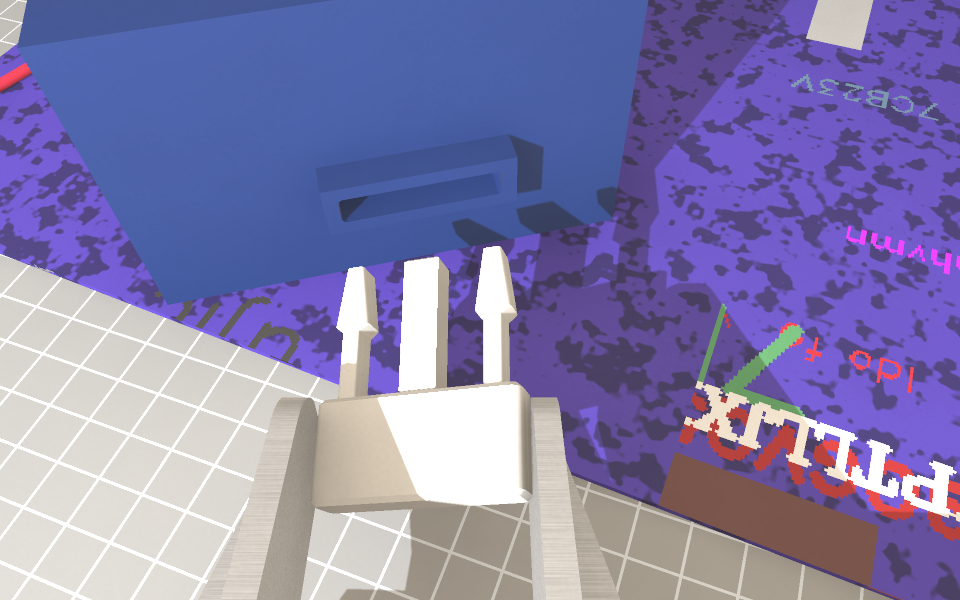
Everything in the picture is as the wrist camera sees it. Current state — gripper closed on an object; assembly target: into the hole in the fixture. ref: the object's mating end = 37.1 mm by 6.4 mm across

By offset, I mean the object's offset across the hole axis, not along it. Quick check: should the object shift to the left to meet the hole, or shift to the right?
It should shift to the right.

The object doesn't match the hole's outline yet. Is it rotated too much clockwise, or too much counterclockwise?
It's rotated too much counterclockwise.

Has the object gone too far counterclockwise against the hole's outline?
Yes

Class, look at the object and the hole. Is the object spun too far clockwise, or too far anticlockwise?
anticlockwise

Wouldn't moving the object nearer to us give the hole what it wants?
No

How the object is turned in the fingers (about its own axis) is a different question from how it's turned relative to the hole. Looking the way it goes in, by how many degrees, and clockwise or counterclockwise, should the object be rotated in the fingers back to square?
It should be rotated 17° clockwise back to square.

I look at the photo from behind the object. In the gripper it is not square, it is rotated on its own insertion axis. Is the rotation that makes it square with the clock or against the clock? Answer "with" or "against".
with

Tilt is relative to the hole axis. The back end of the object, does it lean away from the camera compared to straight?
Yes

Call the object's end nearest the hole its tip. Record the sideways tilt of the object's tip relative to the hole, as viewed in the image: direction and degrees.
Right, 14°
